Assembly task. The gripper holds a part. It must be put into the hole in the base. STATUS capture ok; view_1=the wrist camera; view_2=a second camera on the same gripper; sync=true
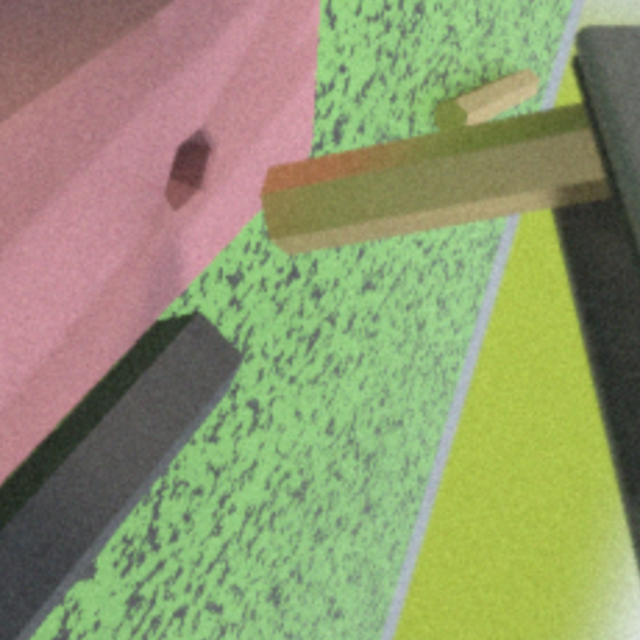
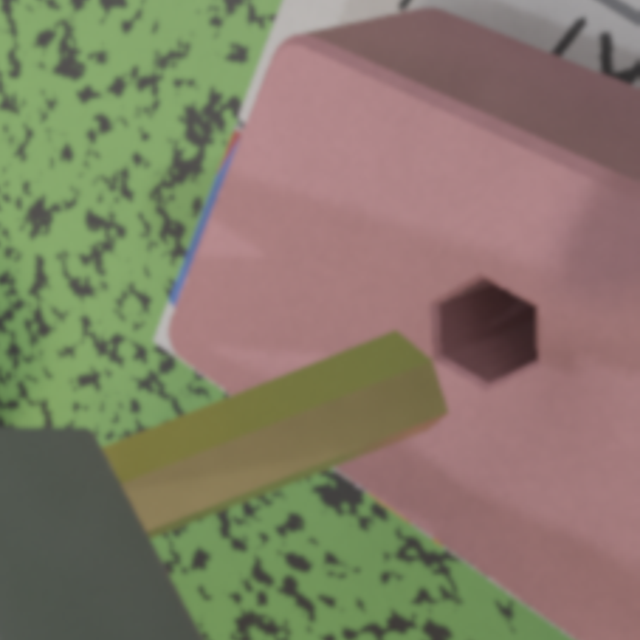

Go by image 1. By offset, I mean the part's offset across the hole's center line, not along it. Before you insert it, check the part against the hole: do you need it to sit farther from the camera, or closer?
Farther
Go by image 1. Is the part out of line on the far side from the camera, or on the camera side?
On the camera side, 1.7 mm.
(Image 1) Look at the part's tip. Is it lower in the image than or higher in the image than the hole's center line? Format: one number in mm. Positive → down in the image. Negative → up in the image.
0.8
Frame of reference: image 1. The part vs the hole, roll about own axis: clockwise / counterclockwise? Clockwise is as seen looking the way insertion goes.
counterclockwise
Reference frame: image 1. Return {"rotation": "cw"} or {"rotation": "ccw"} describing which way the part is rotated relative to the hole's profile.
{"rotation": "ccw"}
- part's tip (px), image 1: x=278, y=211
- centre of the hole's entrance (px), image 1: x=191, y=171
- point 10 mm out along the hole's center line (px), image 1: x=267, y=199
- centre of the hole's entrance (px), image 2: x=483, y=332
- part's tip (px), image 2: x=412, y=380
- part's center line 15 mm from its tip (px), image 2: x=249, y=444
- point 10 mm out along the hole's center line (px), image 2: x=414, y=358
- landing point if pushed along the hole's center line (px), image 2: x=498, y=347
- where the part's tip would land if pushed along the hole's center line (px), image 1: x=182, y=175
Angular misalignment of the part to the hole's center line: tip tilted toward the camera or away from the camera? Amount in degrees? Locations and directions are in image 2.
29° toward
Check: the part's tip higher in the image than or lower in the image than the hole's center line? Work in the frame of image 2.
lower
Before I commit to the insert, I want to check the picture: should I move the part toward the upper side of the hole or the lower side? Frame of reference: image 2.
Move it toward the upper side in the picture.
